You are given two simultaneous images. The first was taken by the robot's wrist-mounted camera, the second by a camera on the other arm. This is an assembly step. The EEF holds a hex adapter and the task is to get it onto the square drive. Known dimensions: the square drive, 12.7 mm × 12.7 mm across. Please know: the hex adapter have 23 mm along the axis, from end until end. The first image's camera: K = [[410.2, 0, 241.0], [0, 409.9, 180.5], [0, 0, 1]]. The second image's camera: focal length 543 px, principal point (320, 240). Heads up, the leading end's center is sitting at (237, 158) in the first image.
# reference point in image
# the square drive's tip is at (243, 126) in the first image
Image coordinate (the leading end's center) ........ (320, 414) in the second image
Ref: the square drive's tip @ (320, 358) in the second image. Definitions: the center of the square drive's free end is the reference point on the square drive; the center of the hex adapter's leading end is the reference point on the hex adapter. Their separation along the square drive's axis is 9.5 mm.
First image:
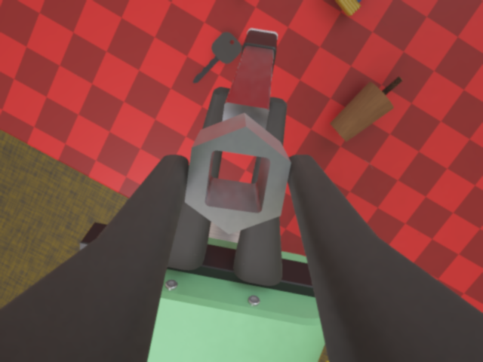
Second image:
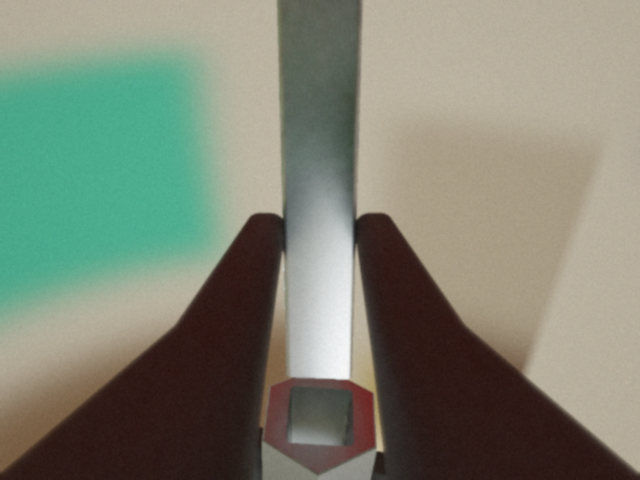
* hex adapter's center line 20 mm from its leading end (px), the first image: (237, 178)
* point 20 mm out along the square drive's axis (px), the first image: (237, 158)
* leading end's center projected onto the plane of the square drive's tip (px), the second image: (320, 375)
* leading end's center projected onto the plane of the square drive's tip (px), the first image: (240, 143)
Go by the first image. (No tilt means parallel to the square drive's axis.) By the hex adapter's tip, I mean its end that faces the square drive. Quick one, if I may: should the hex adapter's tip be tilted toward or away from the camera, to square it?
Toward
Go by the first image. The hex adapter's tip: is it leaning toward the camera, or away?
away
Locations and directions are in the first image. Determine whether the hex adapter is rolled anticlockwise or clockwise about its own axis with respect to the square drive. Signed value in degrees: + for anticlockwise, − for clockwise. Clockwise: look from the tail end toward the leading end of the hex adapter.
-1
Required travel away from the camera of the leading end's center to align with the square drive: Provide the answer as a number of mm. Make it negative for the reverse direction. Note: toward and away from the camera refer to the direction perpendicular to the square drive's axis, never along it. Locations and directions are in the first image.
-6
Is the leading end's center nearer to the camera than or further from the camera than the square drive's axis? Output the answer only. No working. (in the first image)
further
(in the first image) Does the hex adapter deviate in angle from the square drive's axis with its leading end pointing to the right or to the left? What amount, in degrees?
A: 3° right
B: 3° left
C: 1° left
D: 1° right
B
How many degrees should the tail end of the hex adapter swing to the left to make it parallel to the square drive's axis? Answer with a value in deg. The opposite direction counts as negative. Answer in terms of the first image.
3
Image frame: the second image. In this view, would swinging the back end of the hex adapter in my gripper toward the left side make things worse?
Yes
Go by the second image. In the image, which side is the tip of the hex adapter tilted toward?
Right
